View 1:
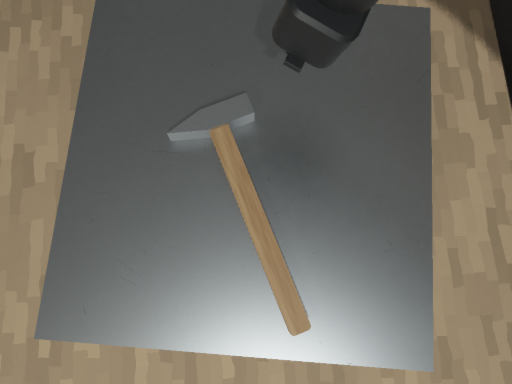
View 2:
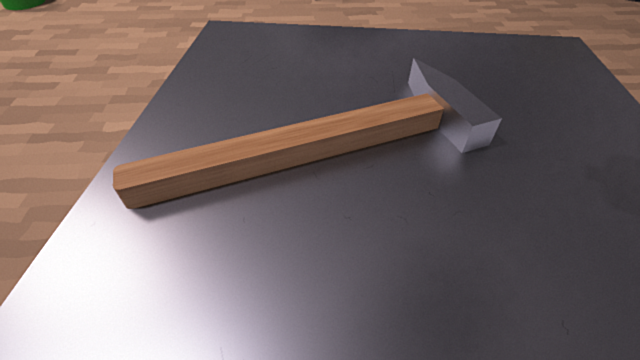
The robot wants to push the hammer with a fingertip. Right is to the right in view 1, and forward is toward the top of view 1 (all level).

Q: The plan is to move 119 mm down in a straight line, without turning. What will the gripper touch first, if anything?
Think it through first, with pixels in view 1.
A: Path of the gripper's tip: [295, 46] to [285, 101]
Height above the table: 127 mm to 8 mm
Nothing is in the way.
Answer: Nothing
